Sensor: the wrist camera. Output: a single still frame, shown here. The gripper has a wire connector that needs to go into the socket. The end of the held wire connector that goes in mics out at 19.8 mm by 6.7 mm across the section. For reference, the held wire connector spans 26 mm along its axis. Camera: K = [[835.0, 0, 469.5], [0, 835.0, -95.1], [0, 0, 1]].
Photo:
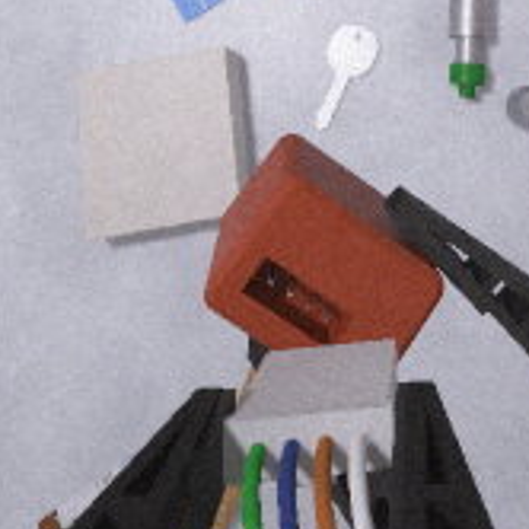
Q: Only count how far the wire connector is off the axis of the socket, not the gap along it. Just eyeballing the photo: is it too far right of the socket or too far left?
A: It's too far right.

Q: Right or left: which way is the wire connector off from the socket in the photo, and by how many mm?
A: Right, 4.6 mm

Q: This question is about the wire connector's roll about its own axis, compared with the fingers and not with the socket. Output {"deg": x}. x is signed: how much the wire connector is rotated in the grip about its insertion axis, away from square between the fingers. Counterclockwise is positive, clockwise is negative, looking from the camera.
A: {"deg": 4}

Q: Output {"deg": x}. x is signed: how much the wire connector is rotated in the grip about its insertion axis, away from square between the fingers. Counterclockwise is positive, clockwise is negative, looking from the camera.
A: {"deg": 4}

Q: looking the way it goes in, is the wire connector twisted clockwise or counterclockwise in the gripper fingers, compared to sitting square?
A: counterclockwise

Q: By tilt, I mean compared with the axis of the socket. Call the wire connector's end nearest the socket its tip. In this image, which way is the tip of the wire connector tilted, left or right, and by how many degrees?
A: Right, 10 degrees

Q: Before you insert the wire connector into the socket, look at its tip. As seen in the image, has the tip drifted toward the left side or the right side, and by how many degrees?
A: The right side, 10 degrees

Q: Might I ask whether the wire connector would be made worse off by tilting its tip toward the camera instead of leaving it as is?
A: No

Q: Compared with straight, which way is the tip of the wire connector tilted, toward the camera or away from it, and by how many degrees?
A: Away from the camera, 6°

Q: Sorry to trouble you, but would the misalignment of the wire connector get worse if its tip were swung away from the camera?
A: Yes

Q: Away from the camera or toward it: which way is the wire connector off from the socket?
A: away

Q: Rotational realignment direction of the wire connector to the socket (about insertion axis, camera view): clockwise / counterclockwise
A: clockwise

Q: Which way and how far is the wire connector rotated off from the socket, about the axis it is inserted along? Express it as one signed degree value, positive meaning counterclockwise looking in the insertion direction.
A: +41°

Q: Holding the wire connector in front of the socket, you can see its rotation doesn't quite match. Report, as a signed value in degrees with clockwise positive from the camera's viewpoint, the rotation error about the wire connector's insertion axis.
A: -41 degrees
